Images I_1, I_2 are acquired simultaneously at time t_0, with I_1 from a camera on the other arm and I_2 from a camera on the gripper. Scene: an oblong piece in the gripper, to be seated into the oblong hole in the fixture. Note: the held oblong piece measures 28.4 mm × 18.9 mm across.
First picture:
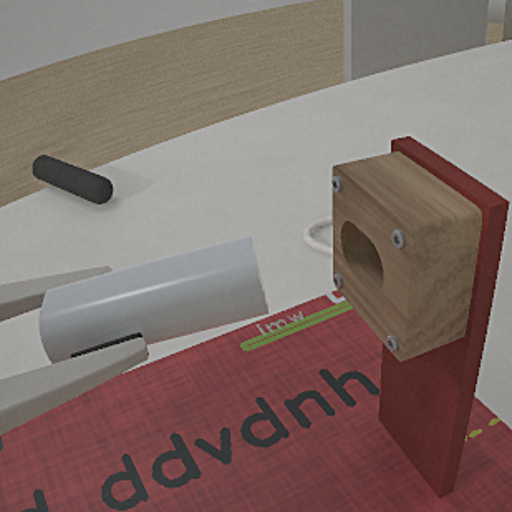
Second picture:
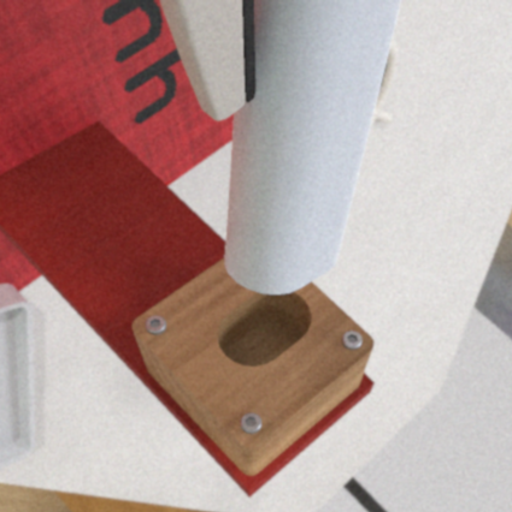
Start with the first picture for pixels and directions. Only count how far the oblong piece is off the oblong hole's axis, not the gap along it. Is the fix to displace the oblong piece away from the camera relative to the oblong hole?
Yes
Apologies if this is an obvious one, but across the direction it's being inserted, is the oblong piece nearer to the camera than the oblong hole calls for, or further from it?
nearer
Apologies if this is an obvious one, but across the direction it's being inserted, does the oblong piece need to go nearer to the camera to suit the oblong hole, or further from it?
further
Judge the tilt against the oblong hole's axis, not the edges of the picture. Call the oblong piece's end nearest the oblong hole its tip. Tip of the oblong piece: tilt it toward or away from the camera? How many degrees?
Away, 16°
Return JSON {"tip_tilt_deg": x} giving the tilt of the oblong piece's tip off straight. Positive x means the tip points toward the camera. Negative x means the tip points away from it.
{"tip_tilt_deg": 16}
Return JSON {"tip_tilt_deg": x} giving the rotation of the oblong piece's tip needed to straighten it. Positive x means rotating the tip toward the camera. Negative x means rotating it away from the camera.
{"tip_tilt_deg": -16}
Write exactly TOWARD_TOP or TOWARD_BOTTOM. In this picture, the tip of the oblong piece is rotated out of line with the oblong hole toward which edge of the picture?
TOWARD_BOTTOM
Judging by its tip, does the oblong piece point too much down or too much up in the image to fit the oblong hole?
down
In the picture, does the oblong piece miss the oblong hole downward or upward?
It misses upward in the picture.
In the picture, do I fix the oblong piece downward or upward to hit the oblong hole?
Fix it downward in the picture.
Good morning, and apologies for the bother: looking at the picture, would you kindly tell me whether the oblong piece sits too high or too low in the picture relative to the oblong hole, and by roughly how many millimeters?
Too high, by 4.0 mm
